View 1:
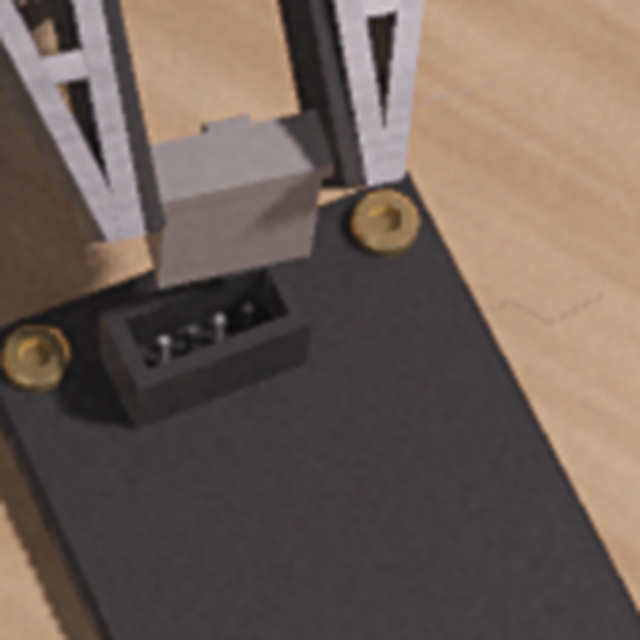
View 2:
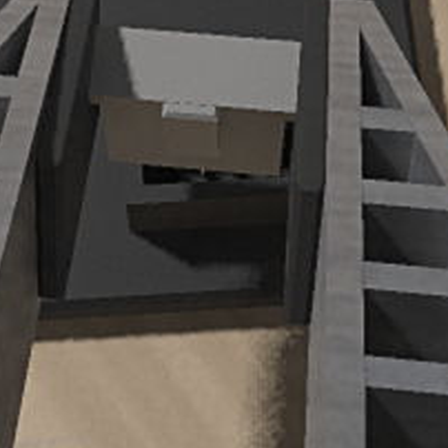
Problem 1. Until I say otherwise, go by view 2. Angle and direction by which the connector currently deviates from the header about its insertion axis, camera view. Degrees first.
9° clockwise

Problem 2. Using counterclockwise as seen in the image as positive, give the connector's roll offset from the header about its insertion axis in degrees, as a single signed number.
-9

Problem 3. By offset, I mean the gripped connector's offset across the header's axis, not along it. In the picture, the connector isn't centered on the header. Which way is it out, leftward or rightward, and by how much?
Leftward, 2.3 mm

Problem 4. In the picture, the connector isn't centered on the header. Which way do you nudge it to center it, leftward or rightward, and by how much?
Rightward, 2.3 mm

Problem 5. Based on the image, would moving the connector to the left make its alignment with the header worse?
Yes

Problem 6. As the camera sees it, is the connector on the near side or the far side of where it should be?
the near side
